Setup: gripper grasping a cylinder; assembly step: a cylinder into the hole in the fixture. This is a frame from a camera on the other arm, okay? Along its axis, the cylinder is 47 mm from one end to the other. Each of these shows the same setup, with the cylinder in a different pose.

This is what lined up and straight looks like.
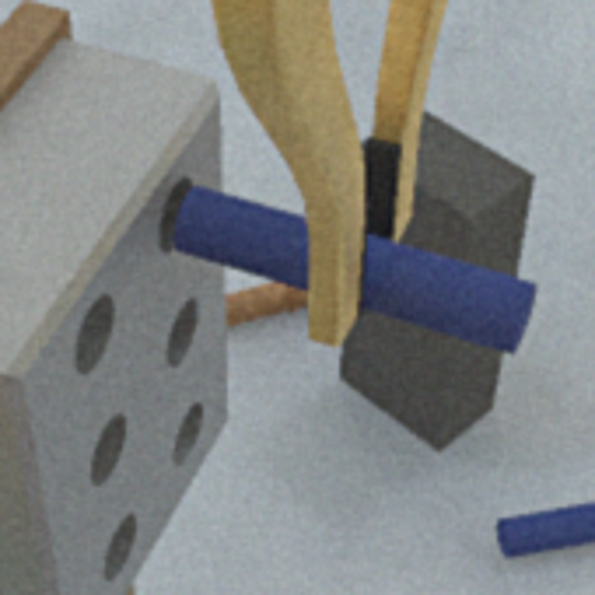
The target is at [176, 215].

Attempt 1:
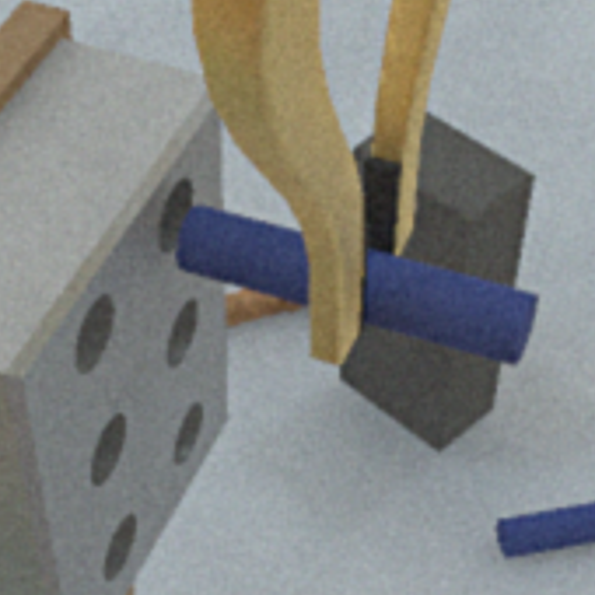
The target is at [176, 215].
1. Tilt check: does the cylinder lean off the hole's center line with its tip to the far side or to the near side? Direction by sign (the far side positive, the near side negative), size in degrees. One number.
1
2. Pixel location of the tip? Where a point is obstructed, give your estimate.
[190, 237]

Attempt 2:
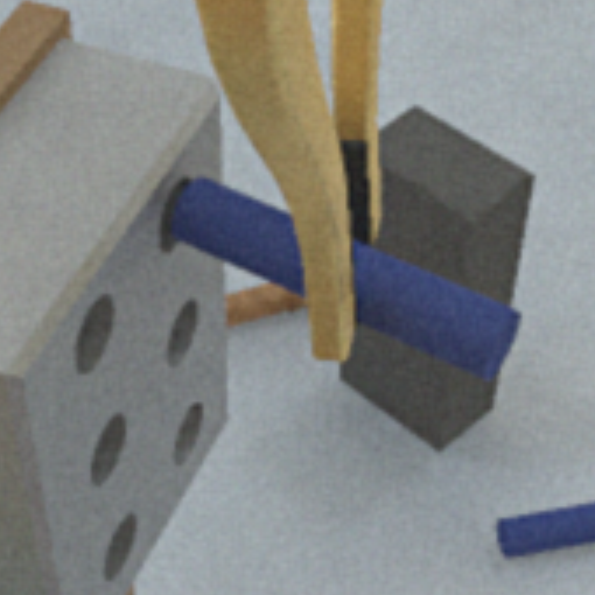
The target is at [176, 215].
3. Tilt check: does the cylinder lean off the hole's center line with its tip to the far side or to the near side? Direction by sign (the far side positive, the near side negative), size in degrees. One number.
6
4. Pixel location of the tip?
[191, 208]

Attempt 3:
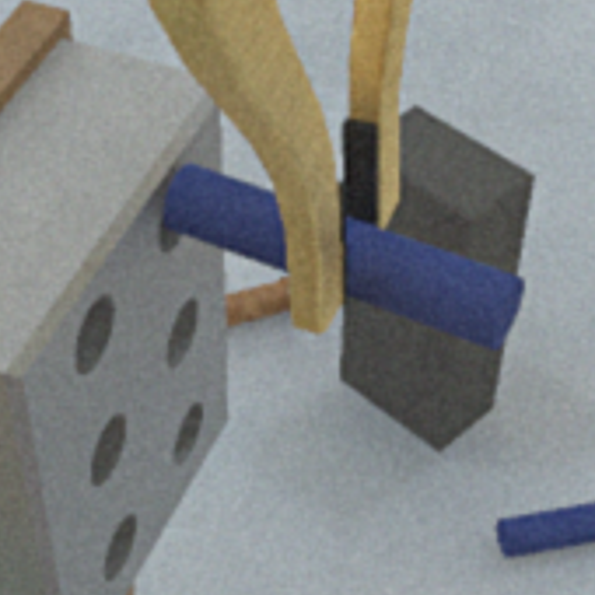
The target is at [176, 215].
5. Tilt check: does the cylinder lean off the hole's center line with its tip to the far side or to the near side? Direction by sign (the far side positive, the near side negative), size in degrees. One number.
5
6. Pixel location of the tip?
[181, 196]

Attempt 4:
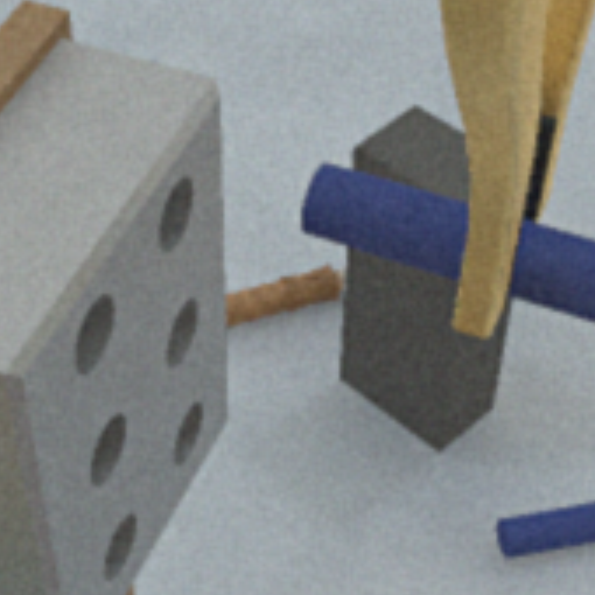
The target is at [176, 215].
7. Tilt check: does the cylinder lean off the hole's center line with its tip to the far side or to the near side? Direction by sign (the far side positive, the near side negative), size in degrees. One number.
3
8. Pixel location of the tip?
[316, 198]

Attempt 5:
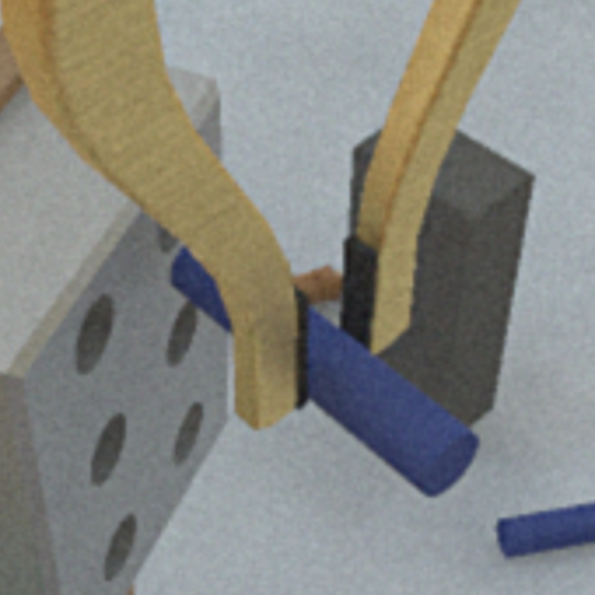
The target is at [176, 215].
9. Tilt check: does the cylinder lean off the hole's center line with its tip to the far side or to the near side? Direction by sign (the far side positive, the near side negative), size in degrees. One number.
17
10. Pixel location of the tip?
[196, 261]

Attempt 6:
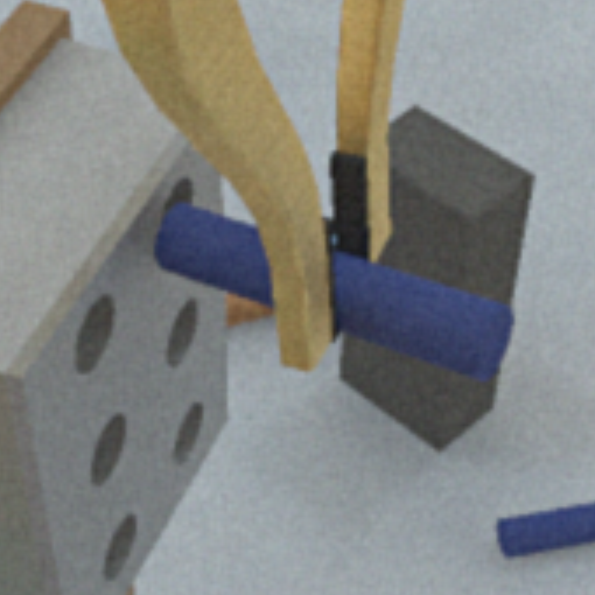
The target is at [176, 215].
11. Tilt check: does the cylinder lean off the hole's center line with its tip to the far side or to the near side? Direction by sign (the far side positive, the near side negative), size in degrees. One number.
11
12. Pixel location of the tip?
[175, 237]

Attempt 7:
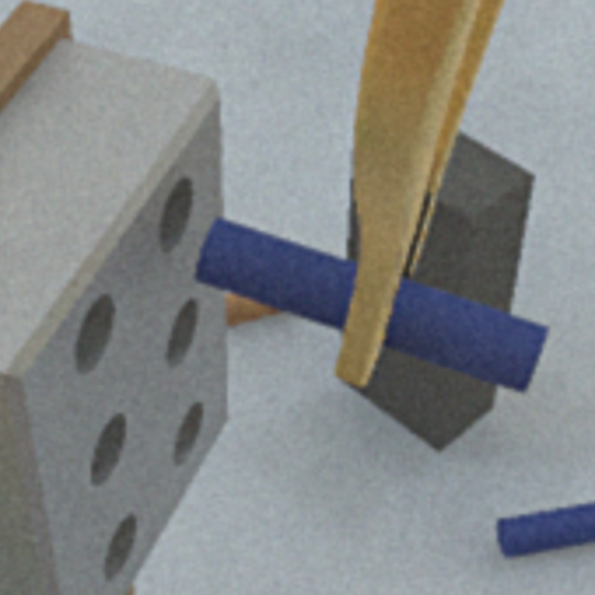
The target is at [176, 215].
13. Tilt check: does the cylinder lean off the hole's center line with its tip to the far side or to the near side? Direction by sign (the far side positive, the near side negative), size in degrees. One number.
-8
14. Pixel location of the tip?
[207, 249]
